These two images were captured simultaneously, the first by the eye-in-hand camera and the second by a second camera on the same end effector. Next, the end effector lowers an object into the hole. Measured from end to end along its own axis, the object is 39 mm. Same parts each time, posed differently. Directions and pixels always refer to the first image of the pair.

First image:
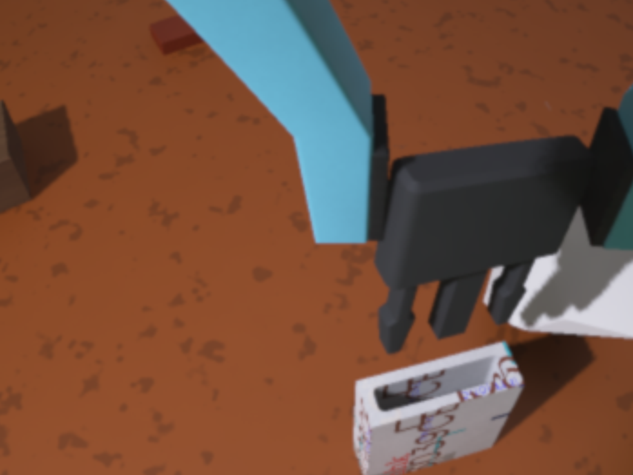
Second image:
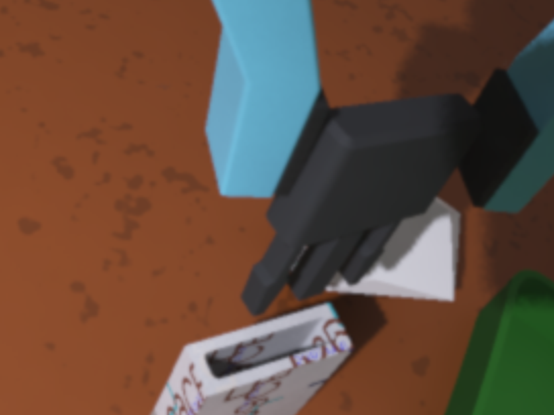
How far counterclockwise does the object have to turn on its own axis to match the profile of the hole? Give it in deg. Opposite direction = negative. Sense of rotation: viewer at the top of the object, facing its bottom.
-4
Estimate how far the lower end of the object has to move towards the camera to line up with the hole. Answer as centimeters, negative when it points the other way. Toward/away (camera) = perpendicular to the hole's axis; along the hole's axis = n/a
-0.1
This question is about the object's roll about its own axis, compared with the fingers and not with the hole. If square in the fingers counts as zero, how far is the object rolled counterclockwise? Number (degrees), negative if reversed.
21
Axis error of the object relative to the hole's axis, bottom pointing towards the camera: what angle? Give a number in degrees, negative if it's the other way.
7
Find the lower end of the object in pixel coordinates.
[445, 328]
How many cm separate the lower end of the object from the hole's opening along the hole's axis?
2.2 cm

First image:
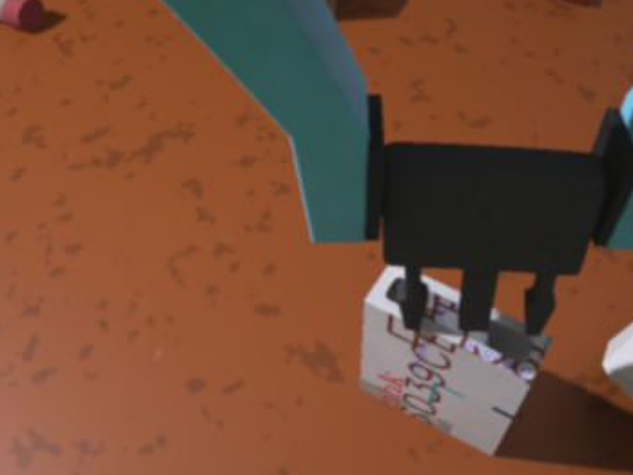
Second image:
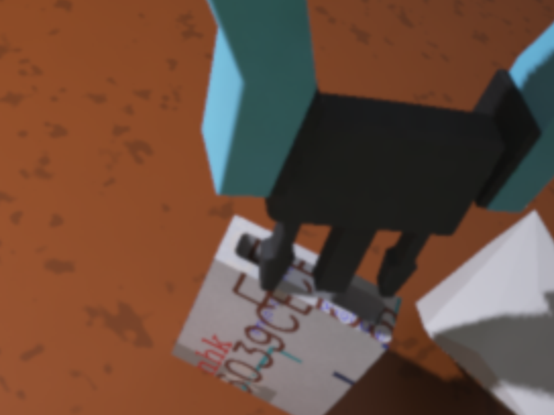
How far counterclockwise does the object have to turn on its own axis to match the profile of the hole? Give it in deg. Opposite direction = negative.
-24
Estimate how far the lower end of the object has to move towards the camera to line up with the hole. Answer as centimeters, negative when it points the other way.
-0.1
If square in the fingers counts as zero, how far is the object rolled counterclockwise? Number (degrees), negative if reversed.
-6
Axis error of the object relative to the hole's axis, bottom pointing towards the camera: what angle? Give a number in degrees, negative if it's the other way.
1
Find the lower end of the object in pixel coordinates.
[472, 323]
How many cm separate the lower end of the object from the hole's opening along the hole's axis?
0.1 cm

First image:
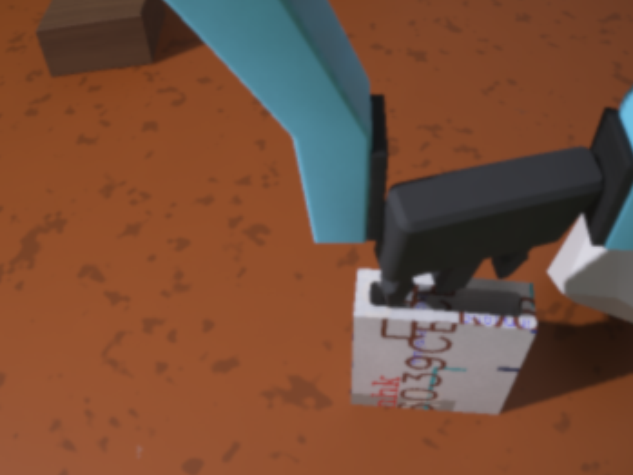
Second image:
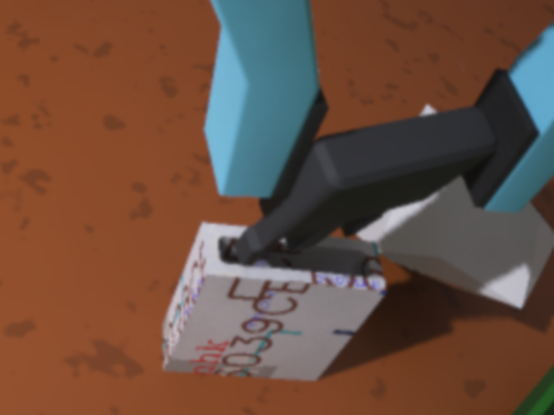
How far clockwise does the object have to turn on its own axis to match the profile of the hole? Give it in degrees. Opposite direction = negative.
22
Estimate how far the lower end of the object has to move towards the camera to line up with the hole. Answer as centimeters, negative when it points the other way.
0.3
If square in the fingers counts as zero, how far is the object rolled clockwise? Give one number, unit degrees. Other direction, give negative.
-16
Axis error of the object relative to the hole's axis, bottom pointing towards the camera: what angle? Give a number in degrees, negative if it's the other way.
-16
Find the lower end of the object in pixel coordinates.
[447, 281]
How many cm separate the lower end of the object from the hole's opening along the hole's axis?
0.2 cm

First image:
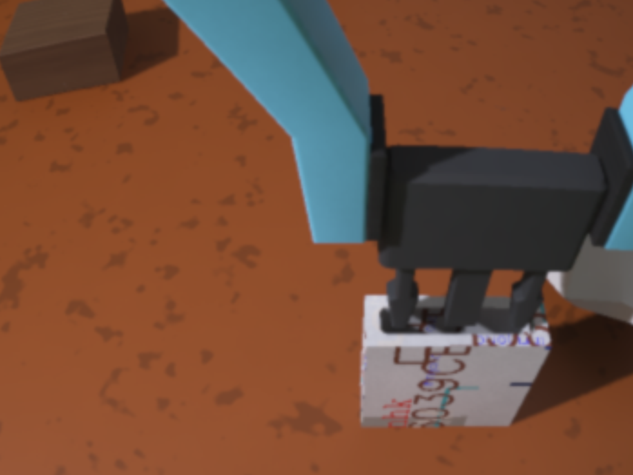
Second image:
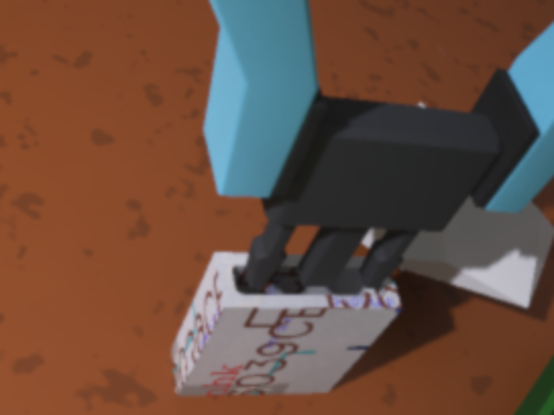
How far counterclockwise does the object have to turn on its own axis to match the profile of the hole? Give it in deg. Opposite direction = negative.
0
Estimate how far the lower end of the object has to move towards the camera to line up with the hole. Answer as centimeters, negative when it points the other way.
0.0
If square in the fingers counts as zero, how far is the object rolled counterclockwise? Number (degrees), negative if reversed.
0
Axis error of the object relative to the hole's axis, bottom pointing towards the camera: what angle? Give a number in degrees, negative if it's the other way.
0
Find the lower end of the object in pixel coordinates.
[459, 317]
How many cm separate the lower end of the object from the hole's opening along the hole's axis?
0.1 cm
